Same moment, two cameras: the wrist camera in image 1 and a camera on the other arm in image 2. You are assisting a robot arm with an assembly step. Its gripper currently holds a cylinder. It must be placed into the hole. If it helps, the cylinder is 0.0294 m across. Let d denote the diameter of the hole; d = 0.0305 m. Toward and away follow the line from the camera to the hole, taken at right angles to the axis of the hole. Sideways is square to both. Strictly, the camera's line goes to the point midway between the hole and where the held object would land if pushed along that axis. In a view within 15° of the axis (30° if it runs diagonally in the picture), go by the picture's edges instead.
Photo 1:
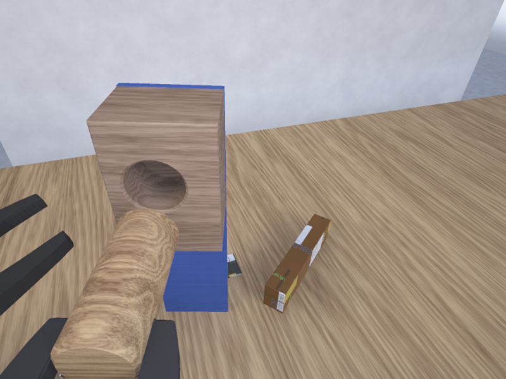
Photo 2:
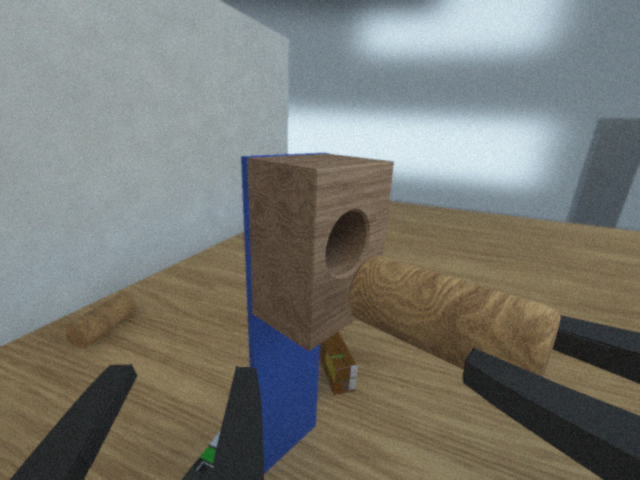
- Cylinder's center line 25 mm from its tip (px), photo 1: [134, 268]
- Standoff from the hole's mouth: 1.2 cm
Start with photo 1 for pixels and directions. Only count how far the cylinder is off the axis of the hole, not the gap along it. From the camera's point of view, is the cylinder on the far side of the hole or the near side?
The far side
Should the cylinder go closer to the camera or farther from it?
Closer
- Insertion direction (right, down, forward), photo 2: [-0.74, -0.26, 0.62]
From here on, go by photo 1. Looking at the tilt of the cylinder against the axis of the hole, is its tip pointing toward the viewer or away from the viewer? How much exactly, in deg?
2° away
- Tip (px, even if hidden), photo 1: [149, 229]
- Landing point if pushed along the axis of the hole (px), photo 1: [155, 212]
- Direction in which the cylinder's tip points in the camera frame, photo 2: [-0.73, -0.22, 0.65]
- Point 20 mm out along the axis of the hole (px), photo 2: [387, 257]
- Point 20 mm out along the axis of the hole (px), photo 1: [144, 215]
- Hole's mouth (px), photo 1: [154, 188]
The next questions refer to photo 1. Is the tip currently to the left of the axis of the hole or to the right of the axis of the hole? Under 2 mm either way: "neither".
Right
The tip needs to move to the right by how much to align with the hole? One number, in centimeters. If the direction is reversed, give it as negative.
-0.4
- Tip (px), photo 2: [366, 286]
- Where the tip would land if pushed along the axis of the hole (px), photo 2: [344, 277]
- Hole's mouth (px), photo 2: [349, 244]
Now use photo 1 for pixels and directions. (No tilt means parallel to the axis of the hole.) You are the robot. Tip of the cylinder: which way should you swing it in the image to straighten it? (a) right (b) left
b
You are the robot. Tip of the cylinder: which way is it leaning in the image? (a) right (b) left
a
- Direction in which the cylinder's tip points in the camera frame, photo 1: [0.00, -0.57, 0.82]
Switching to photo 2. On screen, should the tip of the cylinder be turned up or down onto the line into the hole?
up
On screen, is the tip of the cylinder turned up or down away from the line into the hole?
down
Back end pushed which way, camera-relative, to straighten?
Away from the camera.
